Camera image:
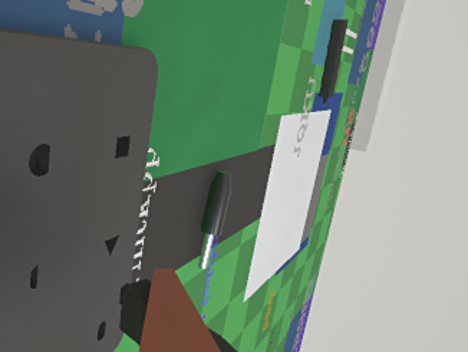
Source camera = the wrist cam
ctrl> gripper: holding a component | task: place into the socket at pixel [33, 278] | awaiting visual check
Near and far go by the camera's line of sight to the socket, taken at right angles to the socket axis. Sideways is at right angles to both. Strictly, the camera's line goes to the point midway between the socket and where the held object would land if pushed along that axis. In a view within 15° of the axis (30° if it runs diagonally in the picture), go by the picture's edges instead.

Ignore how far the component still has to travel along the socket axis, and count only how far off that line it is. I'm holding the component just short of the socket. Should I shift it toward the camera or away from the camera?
I should shift it toward the camera.

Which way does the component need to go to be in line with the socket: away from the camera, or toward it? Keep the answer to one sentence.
It needs to go toward the camera.

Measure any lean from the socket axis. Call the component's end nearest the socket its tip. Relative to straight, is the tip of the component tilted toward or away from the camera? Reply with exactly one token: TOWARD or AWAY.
AWAY

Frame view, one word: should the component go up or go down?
down

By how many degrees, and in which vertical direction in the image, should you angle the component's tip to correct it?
10° down

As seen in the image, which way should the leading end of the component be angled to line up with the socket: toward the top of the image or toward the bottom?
bottom
